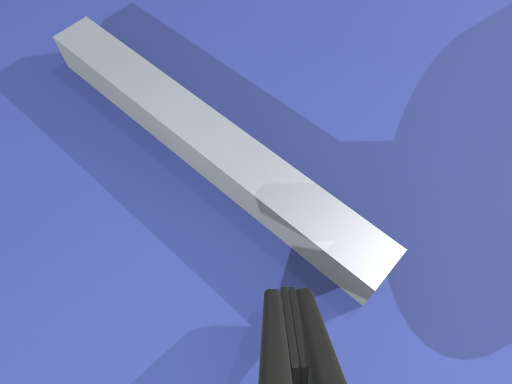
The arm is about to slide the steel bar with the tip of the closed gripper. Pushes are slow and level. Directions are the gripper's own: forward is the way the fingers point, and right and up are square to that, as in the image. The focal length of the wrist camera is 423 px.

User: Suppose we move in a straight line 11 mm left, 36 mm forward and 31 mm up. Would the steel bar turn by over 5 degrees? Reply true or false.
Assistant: true

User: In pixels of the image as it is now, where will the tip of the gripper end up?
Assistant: (249, 174)

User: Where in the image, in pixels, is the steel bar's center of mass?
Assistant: (204, 140)
